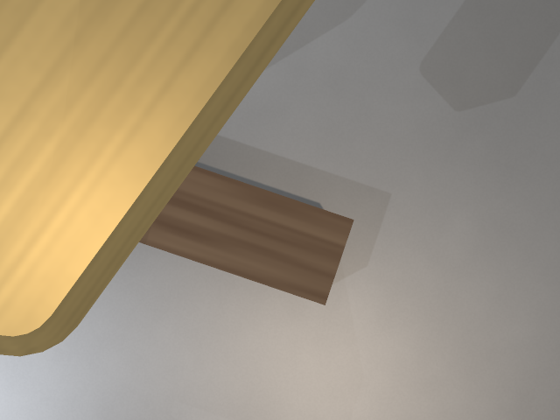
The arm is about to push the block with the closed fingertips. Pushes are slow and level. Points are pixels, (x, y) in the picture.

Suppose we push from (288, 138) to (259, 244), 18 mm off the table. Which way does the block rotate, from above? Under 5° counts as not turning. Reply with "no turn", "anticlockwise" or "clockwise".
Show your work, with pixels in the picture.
In the picture, it goes mostly down.
The center of mass is at (224, 226).
The push's line passes right of the center of mass.
Pushing down, right of the center of mass, turns it clockwise.
Answer: clockwise
